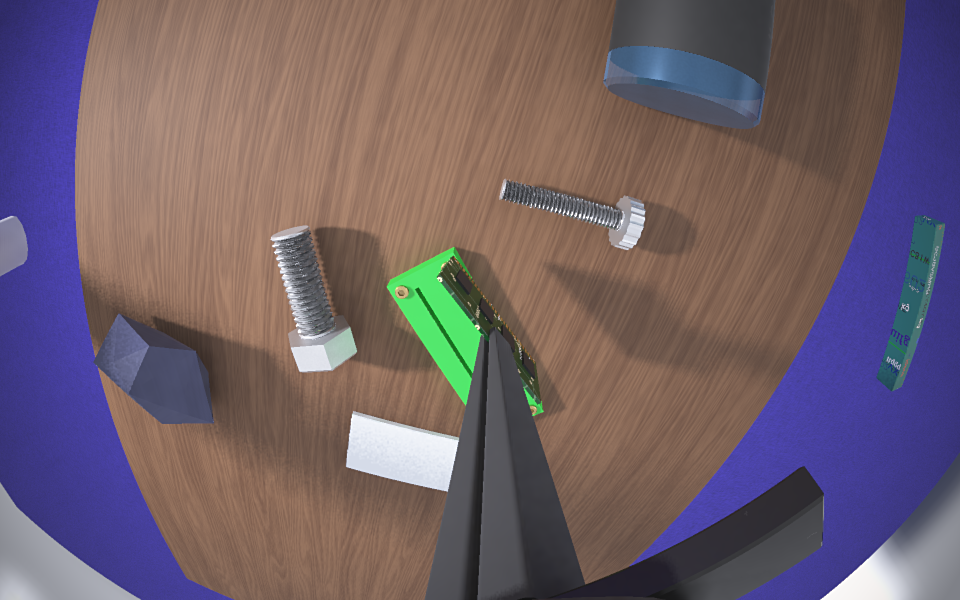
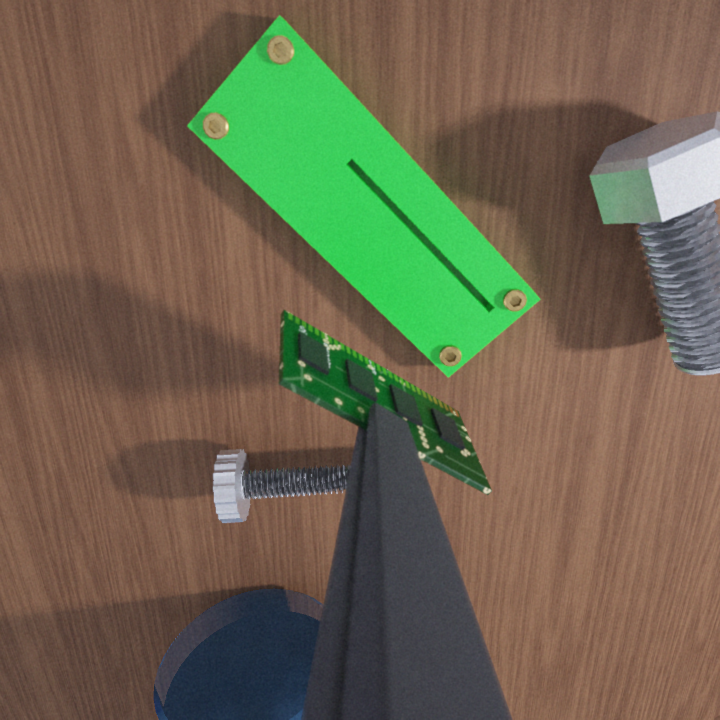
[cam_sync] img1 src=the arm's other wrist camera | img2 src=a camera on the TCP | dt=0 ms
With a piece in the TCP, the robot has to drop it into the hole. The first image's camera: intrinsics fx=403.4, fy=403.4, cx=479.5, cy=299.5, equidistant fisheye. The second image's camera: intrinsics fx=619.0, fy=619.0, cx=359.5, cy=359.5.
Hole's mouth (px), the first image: (447, 338)
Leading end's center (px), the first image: (494, 311)
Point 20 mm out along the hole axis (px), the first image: (444, 359)
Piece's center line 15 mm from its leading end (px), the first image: (493, 324)
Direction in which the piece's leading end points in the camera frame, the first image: [0.07, -0.29, 0.95]
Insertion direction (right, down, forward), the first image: [0.00, -0.41, 0.91]
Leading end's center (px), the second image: (374, 365)
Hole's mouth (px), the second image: (423, 239)
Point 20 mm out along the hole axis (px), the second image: (431, 257)
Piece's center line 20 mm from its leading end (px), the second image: (384, 405)
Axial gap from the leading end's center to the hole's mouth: 20 mm
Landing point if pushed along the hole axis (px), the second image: (373, 337)
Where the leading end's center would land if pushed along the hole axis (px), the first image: (493, 292)

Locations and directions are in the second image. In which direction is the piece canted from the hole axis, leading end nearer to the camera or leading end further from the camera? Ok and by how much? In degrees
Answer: Nearer, 7°

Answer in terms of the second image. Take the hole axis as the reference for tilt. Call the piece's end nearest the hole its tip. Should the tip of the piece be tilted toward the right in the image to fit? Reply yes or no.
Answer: yes

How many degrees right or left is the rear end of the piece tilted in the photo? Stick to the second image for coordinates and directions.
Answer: 4° right.

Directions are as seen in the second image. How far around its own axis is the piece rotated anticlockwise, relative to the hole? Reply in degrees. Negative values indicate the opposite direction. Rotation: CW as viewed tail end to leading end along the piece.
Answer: +10

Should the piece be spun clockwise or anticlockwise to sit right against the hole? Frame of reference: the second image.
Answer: clockwise

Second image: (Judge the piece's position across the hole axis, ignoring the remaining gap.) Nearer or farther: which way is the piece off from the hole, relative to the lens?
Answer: Farther

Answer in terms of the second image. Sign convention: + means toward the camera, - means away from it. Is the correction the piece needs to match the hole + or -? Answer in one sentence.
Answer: The correction is +.

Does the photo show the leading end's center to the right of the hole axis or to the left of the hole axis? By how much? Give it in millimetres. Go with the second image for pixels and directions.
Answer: Left, 20 mm
